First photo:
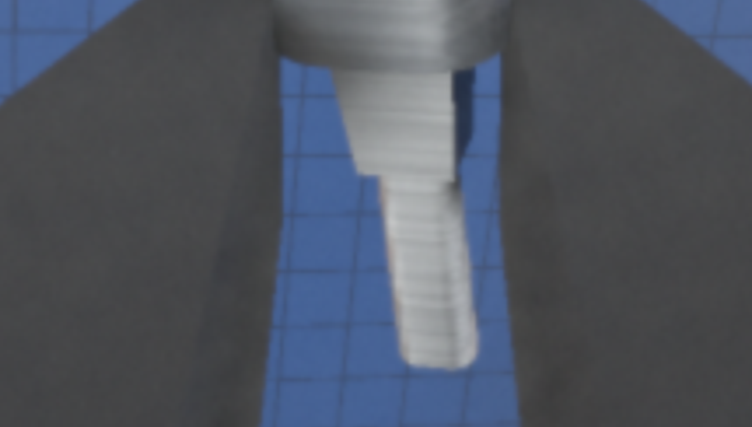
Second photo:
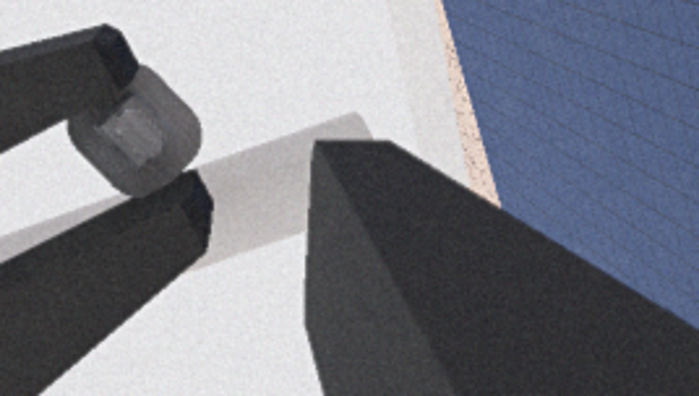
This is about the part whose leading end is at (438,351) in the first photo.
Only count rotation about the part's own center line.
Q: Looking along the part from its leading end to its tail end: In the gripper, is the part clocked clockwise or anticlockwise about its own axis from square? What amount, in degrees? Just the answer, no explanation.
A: 16° anticlockwise
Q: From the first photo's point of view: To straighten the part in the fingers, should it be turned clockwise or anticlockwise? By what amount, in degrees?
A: 16° anticlockwise
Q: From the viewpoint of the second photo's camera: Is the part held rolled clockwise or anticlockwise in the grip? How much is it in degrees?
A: 16° anticlockwise
